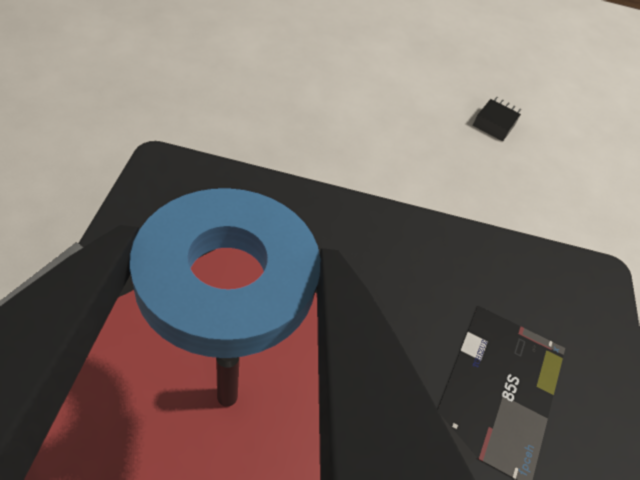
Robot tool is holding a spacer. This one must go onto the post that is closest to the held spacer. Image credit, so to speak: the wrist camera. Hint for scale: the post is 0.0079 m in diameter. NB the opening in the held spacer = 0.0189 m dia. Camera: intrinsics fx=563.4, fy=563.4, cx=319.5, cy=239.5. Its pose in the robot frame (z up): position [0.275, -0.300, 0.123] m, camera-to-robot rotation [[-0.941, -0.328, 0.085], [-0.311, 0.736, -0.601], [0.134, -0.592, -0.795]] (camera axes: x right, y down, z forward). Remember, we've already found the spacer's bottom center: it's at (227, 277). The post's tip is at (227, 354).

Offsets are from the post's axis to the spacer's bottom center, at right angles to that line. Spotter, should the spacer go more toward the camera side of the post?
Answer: No
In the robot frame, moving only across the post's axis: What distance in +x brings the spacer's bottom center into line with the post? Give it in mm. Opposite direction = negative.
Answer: 1
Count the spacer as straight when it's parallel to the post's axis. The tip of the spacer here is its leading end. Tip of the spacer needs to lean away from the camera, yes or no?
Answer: Yes
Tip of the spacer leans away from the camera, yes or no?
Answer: No
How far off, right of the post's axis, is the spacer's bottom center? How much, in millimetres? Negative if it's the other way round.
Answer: 0
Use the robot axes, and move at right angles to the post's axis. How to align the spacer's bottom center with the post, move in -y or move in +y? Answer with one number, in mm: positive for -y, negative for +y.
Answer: 4
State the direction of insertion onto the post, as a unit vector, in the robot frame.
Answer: [0.00, 0.00, -1.00]
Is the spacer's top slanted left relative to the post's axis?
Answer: no
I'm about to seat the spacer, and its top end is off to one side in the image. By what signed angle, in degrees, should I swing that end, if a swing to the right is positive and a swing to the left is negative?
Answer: -1.5°
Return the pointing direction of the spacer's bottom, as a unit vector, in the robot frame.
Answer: [0.01, 0.05, -1.00]
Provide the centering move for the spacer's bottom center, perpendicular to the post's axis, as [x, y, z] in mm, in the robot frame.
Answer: [1.3, -4.0, 0.0]
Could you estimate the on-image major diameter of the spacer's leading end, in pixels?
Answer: 181 px
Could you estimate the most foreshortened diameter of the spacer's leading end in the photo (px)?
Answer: 147 px
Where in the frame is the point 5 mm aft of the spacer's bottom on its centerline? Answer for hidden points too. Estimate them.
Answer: (227, 265)
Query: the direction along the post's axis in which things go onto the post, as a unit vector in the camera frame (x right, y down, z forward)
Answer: [-0.13, 0.59, 0.79]
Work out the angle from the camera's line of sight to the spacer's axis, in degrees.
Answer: 34.9°
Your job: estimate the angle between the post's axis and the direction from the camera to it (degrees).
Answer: 24.9°
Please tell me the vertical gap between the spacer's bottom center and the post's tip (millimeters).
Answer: 54 mm
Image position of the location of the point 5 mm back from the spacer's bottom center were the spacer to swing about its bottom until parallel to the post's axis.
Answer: (227, 266)
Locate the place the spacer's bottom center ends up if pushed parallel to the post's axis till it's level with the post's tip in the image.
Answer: (226, 366)
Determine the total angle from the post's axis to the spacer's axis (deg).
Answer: 2.8°
